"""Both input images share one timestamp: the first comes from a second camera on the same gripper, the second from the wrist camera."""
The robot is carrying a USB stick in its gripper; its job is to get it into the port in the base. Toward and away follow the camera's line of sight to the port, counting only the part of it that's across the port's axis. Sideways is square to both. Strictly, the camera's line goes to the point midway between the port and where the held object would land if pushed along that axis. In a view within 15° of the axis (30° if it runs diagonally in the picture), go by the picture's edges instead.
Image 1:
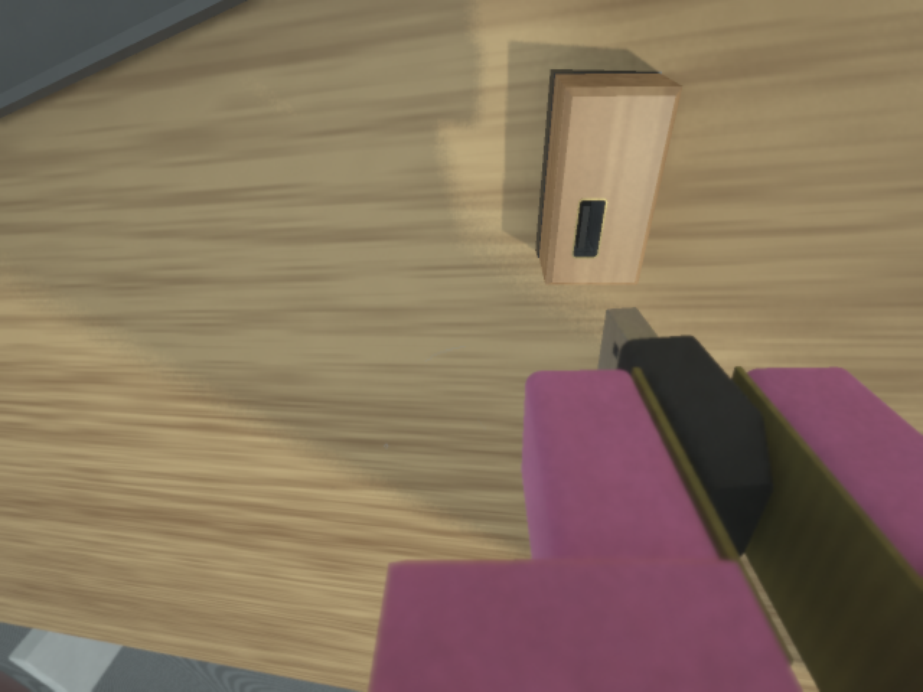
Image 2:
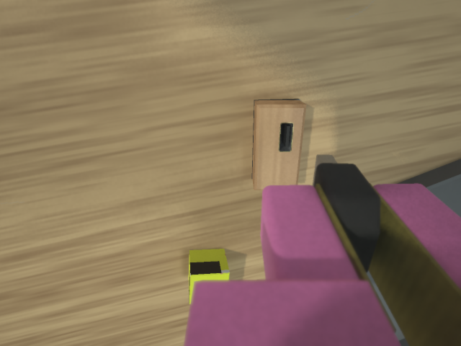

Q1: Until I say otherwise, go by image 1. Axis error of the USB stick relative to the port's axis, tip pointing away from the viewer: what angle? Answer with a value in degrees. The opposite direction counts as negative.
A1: 0.7
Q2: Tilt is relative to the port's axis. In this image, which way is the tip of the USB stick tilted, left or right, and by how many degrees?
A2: Left, 6.5 degrees
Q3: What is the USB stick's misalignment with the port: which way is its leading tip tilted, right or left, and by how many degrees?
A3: Left, 6.5 degrees
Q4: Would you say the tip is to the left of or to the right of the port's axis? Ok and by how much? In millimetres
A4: Left, 3.1 mm
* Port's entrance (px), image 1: (588, 229)
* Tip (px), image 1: (615, 342)
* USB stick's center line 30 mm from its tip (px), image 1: (715, 505)
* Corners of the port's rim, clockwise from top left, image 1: (580, 200), (606, 199), (596, 256), (572, 256)
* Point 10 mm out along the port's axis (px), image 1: (598, 250)
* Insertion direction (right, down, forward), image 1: [0.01, -0.61, 0.79]
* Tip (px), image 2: (321, 173)
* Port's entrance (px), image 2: (286, 137)
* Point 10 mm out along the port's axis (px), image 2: (290, 144)
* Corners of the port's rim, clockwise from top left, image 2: (281, 123), (293, 123), (290, 151), (279, 151)
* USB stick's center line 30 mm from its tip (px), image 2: (352, 242)
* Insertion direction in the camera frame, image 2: [0.02, -0.40, 0.92]
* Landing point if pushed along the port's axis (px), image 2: (293, 137)
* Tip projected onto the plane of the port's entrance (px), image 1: (572, 229)
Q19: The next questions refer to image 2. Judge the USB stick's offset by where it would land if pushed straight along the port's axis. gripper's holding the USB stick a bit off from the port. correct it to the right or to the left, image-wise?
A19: to the left
